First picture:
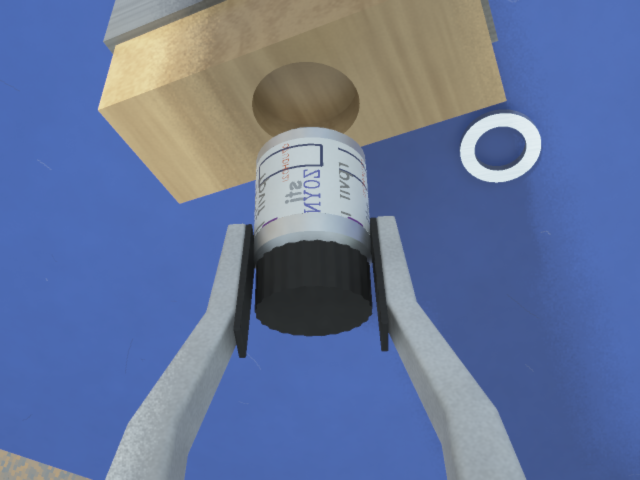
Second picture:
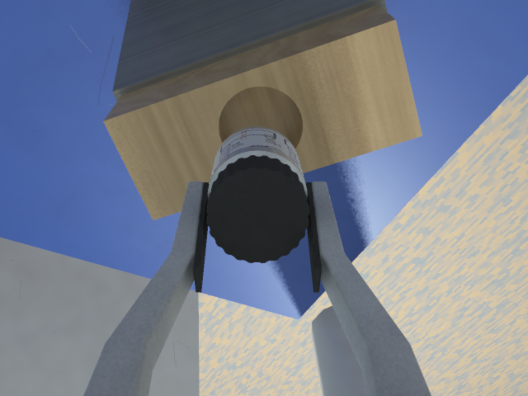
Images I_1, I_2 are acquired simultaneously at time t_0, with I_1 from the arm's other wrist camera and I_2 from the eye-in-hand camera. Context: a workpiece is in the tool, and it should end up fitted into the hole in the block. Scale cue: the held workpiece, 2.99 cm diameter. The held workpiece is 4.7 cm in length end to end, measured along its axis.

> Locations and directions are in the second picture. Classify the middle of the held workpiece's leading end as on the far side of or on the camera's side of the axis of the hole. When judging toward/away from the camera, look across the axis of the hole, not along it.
Far side
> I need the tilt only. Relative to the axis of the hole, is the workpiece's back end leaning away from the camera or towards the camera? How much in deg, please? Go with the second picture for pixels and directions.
Towards, 7 deg
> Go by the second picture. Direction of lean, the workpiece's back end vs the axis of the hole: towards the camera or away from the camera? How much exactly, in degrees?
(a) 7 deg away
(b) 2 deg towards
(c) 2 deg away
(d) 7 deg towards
d
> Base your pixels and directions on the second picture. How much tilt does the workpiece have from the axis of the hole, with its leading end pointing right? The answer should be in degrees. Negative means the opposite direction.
0
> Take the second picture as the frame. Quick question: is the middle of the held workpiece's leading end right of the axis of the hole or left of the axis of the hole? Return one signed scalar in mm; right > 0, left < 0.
-2
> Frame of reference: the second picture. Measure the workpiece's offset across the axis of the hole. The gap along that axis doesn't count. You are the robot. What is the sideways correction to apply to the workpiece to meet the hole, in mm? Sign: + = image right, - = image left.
+2 mm
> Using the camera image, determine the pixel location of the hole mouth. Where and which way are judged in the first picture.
(305, 106)
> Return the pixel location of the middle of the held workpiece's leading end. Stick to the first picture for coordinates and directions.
(310, 157)
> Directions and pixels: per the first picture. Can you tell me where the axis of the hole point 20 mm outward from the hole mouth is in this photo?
(306, 152)
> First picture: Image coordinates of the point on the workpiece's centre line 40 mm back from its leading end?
(313, 286)
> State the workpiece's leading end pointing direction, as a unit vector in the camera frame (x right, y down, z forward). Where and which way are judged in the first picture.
[-0.01, -0.85, 0.52]
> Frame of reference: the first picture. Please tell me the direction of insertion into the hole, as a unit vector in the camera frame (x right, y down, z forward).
[-0.01, -0.78, 0.63]
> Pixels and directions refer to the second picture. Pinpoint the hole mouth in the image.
(260, 127)
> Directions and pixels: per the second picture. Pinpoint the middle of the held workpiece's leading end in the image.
(256, 166)
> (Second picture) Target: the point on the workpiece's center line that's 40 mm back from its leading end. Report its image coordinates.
(257, 207)
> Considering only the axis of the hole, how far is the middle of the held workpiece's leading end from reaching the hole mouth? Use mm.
27 mm
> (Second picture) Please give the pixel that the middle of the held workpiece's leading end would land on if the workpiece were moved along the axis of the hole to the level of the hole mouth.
(256, 138)
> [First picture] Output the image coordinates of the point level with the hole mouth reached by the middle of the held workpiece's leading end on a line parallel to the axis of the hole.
(309, 94)
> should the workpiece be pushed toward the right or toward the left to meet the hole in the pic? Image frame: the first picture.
toward the left
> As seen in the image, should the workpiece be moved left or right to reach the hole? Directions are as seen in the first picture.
Left
